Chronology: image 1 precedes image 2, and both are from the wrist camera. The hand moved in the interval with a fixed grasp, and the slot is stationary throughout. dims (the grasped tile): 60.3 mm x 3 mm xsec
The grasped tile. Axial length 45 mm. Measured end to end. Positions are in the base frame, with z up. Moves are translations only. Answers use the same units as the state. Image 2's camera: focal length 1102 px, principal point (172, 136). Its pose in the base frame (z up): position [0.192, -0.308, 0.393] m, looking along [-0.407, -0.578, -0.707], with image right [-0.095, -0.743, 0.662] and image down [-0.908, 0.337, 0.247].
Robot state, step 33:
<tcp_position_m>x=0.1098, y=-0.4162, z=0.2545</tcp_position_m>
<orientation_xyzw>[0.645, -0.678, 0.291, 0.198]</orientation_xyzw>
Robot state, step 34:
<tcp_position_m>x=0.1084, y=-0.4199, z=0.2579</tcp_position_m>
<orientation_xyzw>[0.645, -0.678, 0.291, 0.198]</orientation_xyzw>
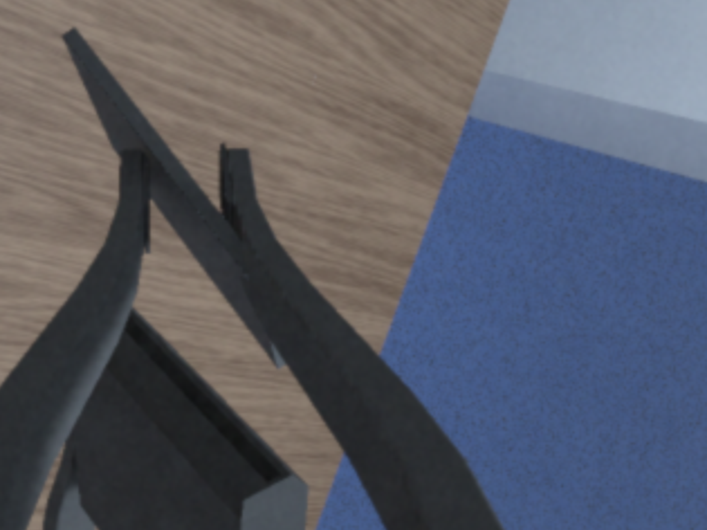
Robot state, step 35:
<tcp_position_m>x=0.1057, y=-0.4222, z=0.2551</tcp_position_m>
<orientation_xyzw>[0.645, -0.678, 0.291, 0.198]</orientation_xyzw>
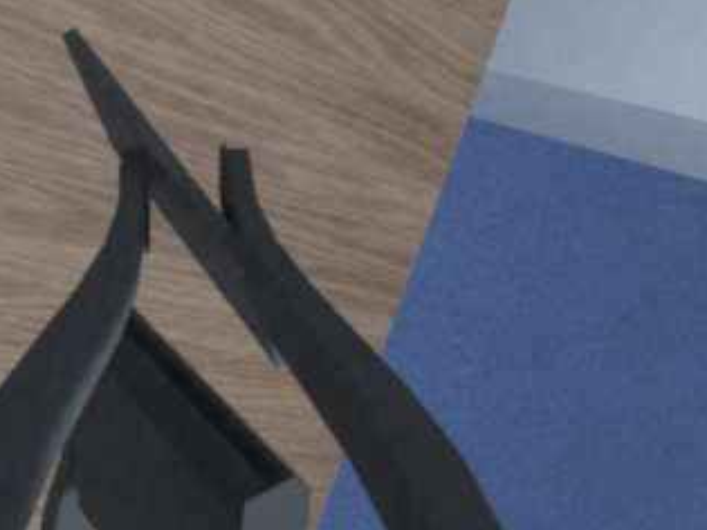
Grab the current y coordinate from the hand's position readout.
-0.4222 m
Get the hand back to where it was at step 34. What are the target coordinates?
x=0.1084, y=-0.4199, z=0.2579
